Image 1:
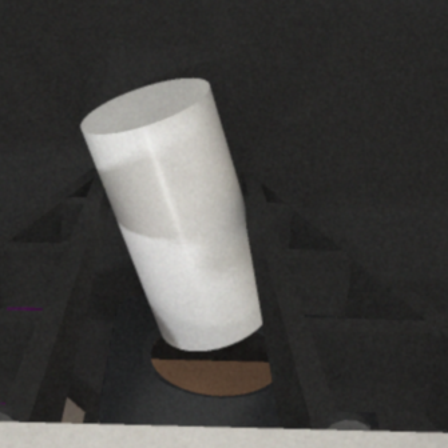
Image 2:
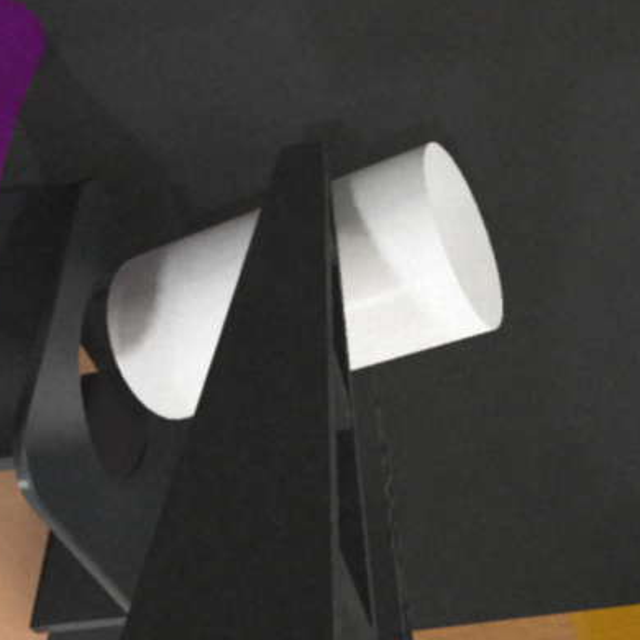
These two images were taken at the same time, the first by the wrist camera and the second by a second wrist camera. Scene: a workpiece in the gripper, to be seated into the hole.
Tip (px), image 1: (215, 311)
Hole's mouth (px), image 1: (217, 351)
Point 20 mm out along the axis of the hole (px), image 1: (221, 278)
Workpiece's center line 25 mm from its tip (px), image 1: (186, 228)
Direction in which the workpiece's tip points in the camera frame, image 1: [0.29, 0.86, 0.42]
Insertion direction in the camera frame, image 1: [-0.03, 0.93, 0.37]
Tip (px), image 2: (163, 335)
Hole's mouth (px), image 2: (123, 379)
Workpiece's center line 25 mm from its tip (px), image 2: (285, 294)
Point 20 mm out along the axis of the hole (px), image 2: (237, 363)
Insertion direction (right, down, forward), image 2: [-0.98, 0.16, 0.12]
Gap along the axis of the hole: 6.4 mm
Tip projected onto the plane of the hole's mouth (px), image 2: (129, 340)
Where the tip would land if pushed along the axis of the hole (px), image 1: (214, 333)
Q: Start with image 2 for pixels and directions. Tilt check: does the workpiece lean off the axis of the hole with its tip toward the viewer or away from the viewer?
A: Away
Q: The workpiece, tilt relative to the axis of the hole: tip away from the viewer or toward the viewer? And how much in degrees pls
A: 17.3 deg away
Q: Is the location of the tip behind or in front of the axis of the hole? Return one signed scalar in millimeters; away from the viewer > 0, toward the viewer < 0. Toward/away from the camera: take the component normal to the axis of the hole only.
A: +4.8
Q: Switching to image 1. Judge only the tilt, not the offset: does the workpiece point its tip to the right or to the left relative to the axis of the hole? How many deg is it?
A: 18.2 deg right
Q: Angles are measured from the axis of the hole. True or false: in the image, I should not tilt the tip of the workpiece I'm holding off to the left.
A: False
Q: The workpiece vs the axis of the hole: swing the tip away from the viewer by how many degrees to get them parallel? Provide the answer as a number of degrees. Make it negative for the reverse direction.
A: -5.8
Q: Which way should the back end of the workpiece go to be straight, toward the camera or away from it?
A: Away from the camera, by 5.8°.
